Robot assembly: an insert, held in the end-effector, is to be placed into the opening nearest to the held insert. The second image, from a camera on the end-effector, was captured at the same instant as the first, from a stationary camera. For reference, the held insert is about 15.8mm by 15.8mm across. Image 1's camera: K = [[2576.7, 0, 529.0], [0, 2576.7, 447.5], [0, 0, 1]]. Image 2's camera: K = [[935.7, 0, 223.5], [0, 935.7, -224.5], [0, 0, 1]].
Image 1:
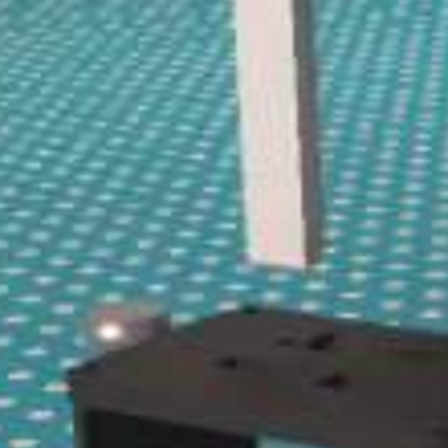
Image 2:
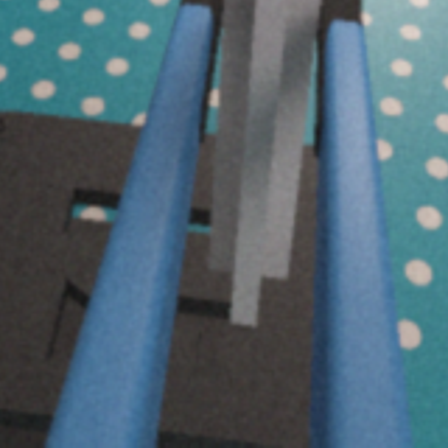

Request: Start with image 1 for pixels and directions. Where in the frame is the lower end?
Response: (297, 259)

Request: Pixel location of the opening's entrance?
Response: (323, 340)

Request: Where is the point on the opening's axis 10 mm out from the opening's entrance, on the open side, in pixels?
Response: (321, 298)

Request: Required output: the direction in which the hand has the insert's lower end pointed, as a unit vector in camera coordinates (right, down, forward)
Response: [0.02, 0.95, 0.32]

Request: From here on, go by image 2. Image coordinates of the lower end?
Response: (246, 287)

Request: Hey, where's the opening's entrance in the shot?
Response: (210, 337)

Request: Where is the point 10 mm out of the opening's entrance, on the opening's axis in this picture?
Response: (212, 309)

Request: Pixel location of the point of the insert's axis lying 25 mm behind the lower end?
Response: (253, 203)

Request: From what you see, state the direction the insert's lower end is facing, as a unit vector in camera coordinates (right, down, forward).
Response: [-0.04, 0.88, 0.47]

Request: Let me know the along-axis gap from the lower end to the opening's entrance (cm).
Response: 1.84 cm

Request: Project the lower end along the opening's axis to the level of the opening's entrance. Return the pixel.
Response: (241, 340)

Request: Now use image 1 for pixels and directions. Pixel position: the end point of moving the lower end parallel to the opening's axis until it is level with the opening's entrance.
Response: (300, 336)

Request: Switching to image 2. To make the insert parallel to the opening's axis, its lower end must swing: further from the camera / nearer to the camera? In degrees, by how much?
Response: Further, 1°

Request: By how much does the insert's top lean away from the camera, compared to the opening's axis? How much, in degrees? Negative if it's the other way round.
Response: 1
